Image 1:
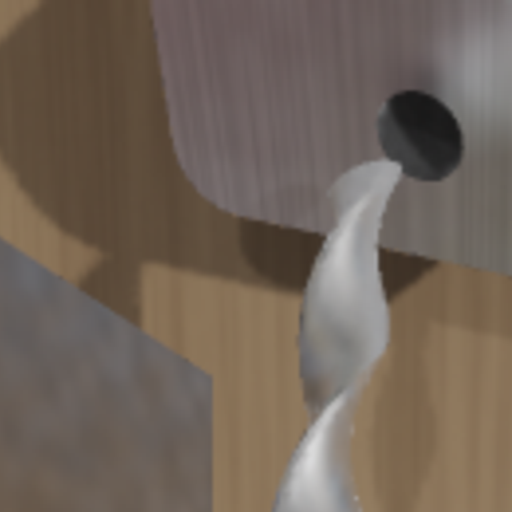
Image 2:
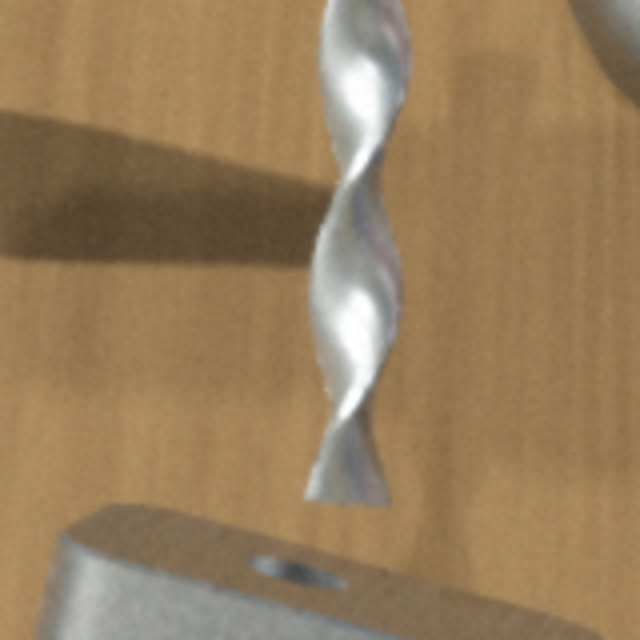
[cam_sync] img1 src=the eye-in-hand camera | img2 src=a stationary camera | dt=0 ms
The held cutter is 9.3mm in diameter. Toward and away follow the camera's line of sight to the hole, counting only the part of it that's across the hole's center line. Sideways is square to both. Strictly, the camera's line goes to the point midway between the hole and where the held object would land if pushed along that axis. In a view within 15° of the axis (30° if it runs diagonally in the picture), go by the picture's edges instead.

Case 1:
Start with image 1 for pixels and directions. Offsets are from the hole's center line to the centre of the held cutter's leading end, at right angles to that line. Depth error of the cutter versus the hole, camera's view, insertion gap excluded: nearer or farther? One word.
farther

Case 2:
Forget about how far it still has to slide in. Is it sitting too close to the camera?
No

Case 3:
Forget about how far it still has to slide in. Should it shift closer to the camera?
Yes

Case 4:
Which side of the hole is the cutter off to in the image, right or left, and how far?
Left, 2.1 mm

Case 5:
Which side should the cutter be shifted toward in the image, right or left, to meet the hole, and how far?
Right, 2.1 mm

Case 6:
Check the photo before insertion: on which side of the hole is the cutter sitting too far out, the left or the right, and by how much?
The left, 2.1 mm

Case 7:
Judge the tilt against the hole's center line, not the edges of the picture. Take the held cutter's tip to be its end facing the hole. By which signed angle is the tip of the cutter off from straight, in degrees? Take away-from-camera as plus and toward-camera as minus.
-6°

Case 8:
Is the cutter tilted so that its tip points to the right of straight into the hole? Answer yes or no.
no

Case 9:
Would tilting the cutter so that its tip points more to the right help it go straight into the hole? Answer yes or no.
yes
